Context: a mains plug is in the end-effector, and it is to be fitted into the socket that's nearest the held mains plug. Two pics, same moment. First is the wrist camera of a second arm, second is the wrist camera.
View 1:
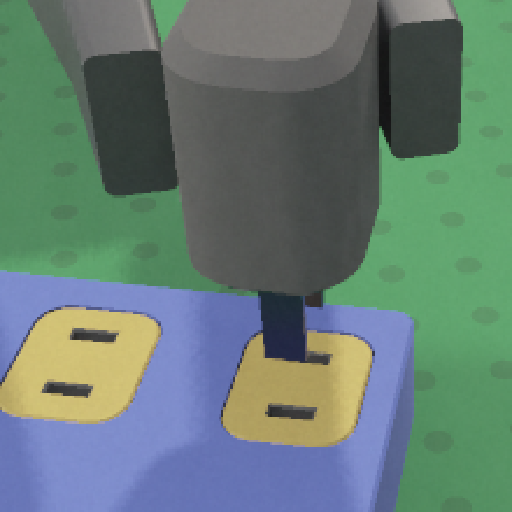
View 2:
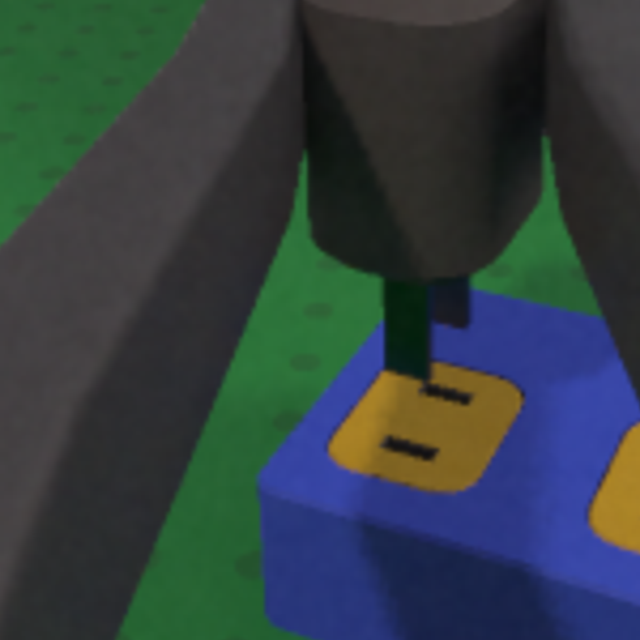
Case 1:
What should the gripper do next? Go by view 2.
It's lined up and straight, so guide it straight in.
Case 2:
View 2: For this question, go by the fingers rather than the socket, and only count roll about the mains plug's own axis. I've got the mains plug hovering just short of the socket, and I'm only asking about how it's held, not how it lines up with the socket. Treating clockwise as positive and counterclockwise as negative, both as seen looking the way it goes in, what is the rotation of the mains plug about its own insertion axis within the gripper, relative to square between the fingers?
23°
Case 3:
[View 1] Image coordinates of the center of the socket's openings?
(299, 383)
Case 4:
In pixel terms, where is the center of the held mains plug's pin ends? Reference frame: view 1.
(295, 331)
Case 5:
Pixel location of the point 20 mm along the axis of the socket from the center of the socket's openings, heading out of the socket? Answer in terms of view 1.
(292, 288)
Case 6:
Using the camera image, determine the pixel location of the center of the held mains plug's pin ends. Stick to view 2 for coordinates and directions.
(428, 349)
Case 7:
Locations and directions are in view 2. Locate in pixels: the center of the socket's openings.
(428, 420)
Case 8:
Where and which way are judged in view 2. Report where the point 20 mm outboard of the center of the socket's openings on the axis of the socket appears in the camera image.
(428, 292)
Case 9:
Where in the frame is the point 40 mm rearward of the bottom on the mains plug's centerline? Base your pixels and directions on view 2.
(428, 70)
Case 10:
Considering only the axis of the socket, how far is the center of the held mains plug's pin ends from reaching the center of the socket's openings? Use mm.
11.3 mm
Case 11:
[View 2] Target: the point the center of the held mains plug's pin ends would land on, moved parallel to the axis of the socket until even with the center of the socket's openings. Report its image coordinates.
(428, 420)
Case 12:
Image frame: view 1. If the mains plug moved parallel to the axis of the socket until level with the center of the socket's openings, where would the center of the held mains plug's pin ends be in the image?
(299, 383)
